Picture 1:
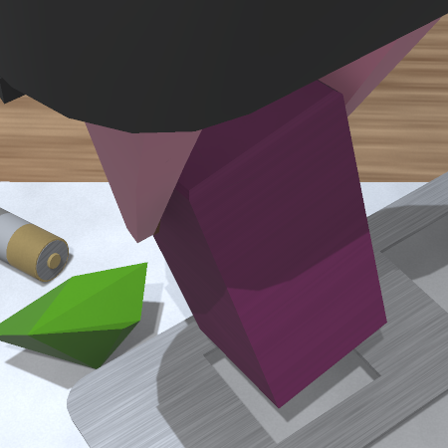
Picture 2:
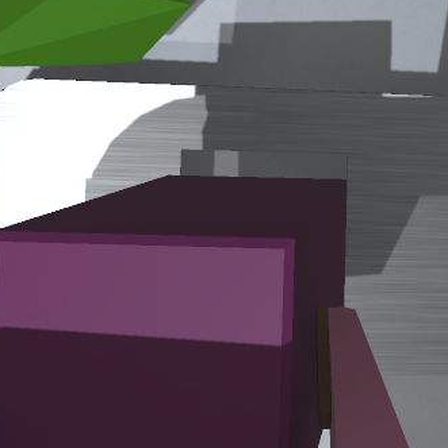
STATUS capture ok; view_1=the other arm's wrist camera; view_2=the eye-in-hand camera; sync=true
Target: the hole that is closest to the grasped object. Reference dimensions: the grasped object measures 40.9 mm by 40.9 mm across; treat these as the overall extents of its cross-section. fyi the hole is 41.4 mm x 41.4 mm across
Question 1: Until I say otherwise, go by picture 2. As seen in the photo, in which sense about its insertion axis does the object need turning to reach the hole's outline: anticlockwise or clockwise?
clockwise
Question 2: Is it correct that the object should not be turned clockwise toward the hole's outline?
No
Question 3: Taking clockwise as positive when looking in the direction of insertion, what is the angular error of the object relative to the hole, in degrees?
-2°
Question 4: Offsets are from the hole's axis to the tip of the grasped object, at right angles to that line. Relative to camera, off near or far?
Far
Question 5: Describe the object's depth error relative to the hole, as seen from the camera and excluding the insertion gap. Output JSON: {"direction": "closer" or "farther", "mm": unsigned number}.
{"direction": "farther", "mm": 1.5}
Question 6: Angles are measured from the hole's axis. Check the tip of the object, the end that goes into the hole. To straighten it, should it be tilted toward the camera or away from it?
Toward the camera
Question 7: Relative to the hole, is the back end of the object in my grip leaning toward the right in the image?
No
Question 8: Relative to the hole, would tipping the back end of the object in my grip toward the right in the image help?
Yes
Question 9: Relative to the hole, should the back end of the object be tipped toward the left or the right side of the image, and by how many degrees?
Toward the right side, 9 degrees
